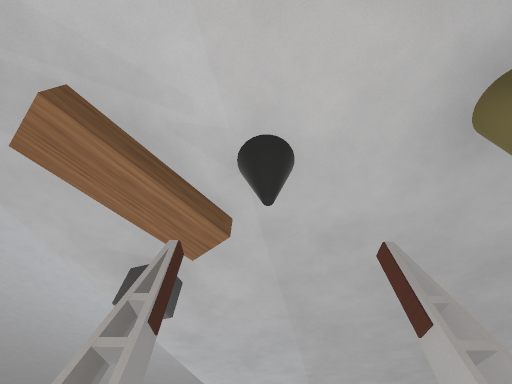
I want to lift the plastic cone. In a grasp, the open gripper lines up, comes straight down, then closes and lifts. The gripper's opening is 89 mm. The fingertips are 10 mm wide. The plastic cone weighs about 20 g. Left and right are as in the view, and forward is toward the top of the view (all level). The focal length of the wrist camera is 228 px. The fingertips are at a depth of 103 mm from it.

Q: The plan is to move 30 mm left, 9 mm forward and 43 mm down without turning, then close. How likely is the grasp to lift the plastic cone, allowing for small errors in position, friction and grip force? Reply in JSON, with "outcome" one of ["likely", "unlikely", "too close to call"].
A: {"outcome": "too close to call"}

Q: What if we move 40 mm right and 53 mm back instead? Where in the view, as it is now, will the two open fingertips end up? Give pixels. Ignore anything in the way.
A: (267, 308) and (419, 309)
